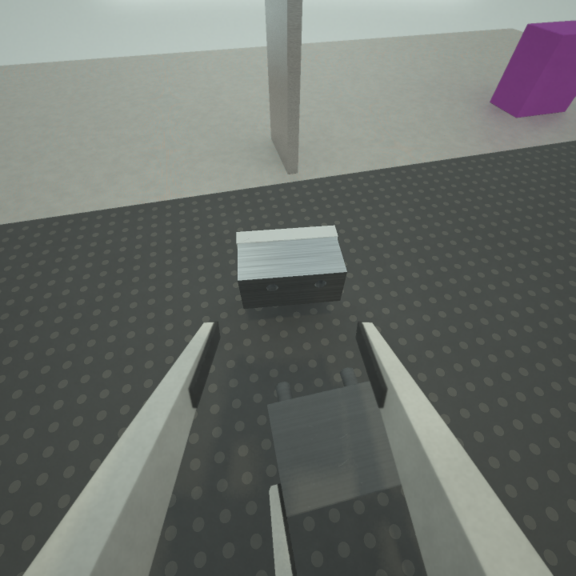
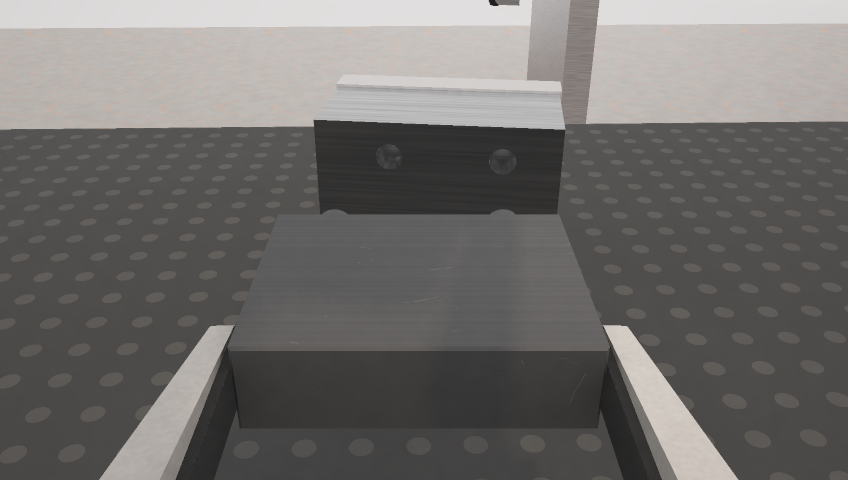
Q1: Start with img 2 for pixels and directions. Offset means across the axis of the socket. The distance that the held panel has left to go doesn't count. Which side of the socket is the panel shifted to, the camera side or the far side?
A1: The camera side, 13 mm.

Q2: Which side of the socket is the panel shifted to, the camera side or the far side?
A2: The camera side, 13 mm.

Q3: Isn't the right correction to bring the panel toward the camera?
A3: No

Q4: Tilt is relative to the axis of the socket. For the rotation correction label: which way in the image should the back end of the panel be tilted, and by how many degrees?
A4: Left, 6.7°
